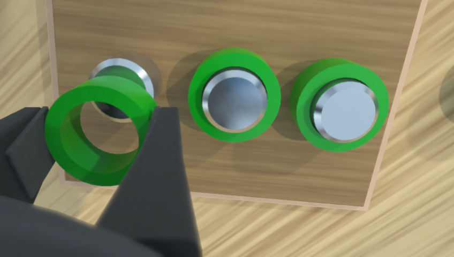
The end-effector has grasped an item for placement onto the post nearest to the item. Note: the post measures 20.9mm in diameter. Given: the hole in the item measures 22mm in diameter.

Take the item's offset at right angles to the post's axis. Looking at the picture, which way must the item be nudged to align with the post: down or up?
Up

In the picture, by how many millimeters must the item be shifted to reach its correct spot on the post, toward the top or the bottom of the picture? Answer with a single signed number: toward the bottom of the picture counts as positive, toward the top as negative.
-9.8 mm

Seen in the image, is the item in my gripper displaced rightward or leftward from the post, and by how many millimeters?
Leftward, 2.4 mm
